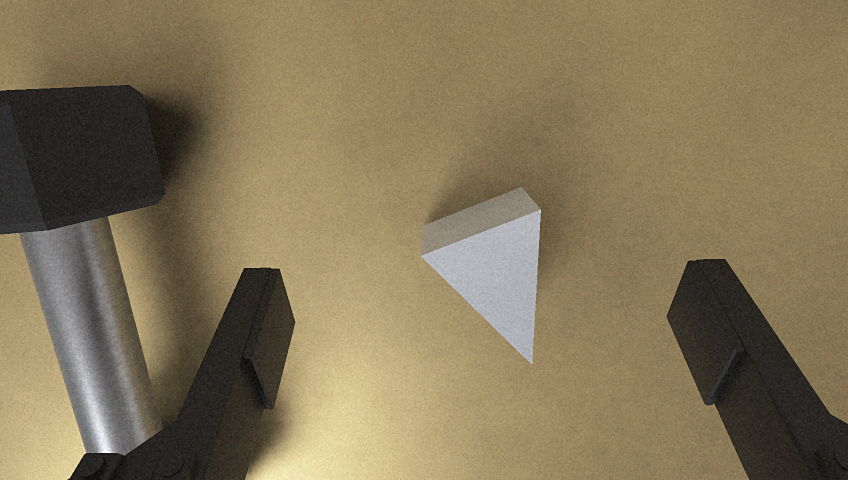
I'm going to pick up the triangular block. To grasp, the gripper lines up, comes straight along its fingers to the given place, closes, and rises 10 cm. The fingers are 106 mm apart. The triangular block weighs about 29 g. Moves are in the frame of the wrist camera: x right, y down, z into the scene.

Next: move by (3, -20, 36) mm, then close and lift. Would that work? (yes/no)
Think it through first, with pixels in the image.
Open fingertips: (322, 226) and (633, 219)
Their height above the table: 12 mm
Way in: clear.
The fingers overlap it by 34 mm from their tips.
Width at the pads: 34 mm
Once gripped, the pads press on it head-on.
Weight: about 29 g
Center of mass: (492, 259)
The pads can hold that.
Answer: yes
